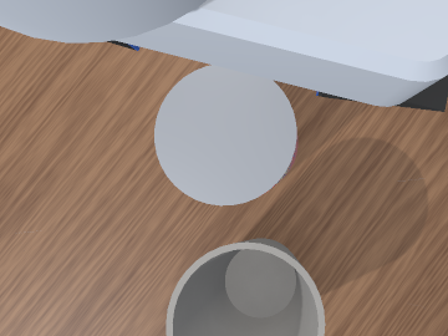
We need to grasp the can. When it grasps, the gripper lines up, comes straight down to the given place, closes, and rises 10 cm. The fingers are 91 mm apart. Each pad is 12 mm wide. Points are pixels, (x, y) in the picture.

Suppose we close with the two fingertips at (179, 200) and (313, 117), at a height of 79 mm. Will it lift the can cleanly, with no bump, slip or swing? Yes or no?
Yes
